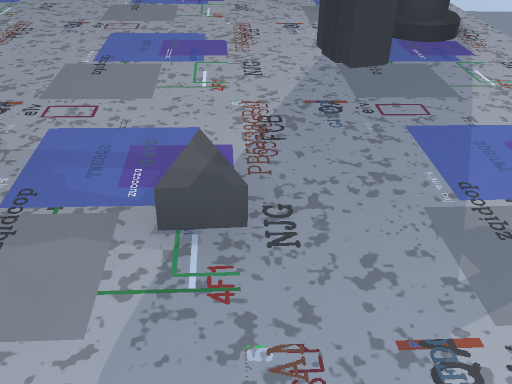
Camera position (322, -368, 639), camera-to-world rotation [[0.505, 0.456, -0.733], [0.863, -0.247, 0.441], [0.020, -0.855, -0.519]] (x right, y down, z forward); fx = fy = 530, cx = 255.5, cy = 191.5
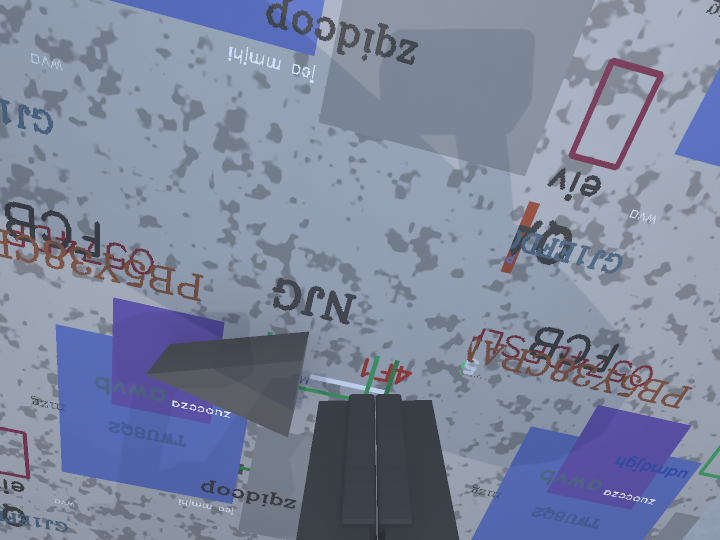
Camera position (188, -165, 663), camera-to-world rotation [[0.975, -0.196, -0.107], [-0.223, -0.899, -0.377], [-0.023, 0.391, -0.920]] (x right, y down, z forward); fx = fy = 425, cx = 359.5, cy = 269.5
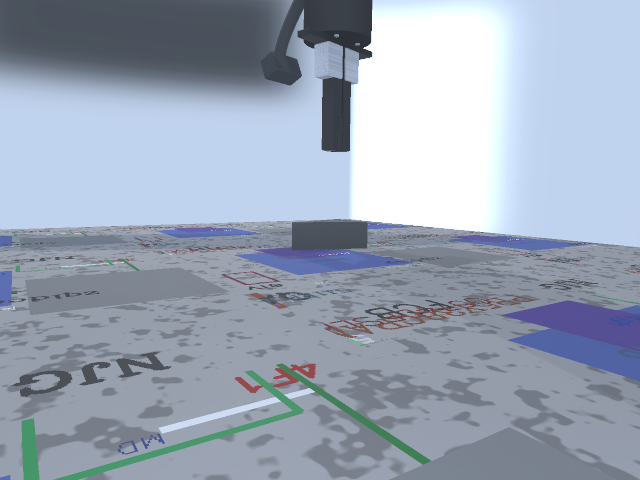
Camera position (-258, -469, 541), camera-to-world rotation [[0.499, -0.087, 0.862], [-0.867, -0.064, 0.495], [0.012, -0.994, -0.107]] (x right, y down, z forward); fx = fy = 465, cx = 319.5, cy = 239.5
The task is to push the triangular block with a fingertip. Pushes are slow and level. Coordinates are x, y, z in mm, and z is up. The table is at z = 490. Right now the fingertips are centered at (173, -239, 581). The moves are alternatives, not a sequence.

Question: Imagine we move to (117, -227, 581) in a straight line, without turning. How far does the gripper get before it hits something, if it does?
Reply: All the way

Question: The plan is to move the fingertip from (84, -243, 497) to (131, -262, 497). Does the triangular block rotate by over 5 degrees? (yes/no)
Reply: yes

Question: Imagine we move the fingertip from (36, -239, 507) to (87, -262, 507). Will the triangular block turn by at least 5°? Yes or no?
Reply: No

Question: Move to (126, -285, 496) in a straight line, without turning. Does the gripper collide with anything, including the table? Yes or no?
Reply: Yes

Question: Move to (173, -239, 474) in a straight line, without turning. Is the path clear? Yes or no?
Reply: No

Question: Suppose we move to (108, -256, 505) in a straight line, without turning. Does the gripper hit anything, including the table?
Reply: Yes.
